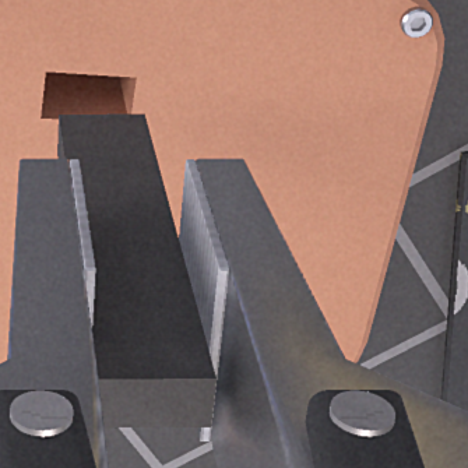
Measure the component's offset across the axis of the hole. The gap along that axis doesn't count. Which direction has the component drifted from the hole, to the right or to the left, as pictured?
It has drifted to the right.
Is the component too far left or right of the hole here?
right
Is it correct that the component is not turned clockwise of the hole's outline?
Yes
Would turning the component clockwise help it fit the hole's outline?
Yes.
